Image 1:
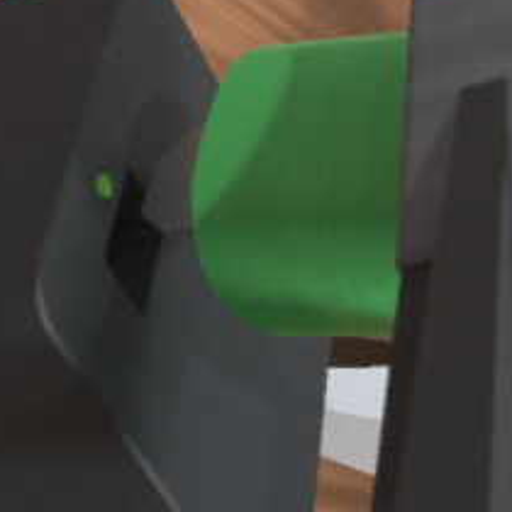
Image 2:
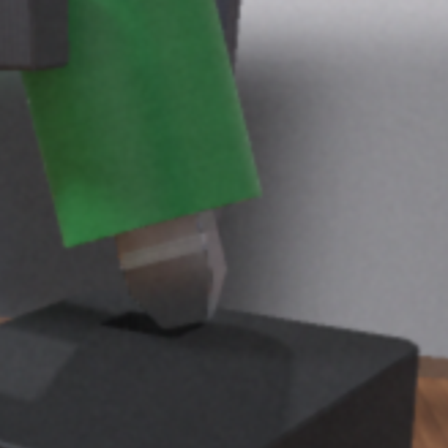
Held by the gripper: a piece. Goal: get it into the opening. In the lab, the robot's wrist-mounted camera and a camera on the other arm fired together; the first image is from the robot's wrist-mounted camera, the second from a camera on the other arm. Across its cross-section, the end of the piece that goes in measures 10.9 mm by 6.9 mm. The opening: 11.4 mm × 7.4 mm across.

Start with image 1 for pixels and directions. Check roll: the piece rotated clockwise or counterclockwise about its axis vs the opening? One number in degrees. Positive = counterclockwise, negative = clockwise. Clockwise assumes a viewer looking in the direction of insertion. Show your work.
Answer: Across its leading end, its midline runs from [151, 223] to [168, 167]
Matched to the opening, that would run from [146, 218] to [173, 172]
So it's rolled about 17° counterclockwise
So: 17

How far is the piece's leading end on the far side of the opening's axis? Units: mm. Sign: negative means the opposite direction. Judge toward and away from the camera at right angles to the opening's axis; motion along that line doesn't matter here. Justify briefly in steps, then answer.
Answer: Image 1: leading end at [160, 195], opening at [136, 241]
Image 2: leading end at [188, 322], opening at [151, 324]
Let g be the gap along the axis, d the offset away from image 1's camera, and s the offset downward in image 1
s ≈ -3.3 mm
In image 1 it looks 2.9 mm out along the axis: 0.91 g + 0.41 d + 0.01 s = 2.9
In image 2 it looks 0.1 mm out along the axis: 0.96 g - 0.28 d - 0.08 s = 0.1
Solving: g = 1.2 mm, d = 4.6 mm
So: 4.6

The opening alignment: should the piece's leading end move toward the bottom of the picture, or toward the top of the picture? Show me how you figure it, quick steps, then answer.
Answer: Leading end at [160, 195], opening at [136, 241]
Gap along the axis ≈ 1.2 mm
Pushed straight in, it lands at [148, 198]
Its miss has a component of 38.0 px toward the top of the picture
Scale that way ≈ 11.42 px/mm
Offset = 38.0 / 11.42 = 3.3 mm
So: Down

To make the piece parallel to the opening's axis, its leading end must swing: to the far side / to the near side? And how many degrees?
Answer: 16° to the near side

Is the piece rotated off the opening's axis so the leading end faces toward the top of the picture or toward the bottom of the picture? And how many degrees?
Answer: 10° up

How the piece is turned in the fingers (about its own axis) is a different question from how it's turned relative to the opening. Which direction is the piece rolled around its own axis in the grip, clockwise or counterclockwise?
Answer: Counterclockwise
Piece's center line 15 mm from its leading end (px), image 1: [299, 188]
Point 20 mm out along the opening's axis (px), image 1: [350, 184]
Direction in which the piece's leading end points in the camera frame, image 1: [-0.88, 0.11, 0.46]
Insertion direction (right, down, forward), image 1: [-0.94, 0.27, 0.19]
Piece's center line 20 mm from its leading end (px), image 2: [148, 164]
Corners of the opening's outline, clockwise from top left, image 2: [97, 324], [130, 310], [205, 323], [173, 338]
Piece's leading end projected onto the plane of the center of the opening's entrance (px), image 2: [188, 331]
